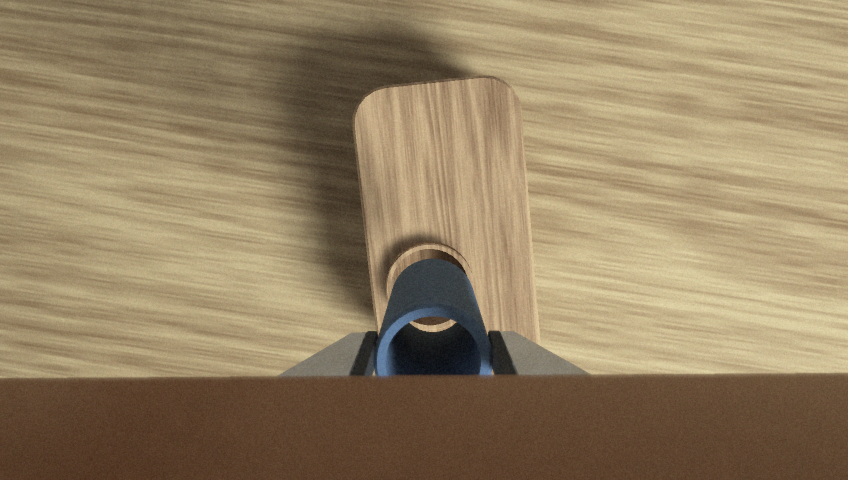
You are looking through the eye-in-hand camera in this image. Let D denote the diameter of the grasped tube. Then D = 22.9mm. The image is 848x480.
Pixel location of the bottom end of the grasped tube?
(432, 299)
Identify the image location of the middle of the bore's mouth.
(429, 287)
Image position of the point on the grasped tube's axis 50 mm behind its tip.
(433, 356)
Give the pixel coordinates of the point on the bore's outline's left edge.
(390, 287)
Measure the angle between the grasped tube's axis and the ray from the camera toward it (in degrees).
13°
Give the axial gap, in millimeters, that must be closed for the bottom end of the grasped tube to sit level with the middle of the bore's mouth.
Hard to tell when looking along the axis: about 30 to 52 mm. A side view would help.
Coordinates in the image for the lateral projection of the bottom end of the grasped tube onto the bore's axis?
(429, 312)
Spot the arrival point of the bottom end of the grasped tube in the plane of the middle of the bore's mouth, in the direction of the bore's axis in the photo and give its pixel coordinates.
(432, 276)
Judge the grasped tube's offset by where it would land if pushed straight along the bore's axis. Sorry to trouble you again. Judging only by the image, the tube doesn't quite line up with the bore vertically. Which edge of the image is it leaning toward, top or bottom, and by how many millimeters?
Top, 3.7 mm
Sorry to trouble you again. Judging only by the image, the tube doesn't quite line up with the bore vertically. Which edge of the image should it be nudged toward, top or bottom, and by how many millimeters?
Bottom, 3.7 mm
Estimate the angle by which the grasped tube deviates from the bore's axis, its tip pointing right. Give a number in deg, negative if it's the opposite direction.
0
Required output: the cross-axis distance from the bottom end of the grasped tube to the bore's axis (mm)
3.8 mm
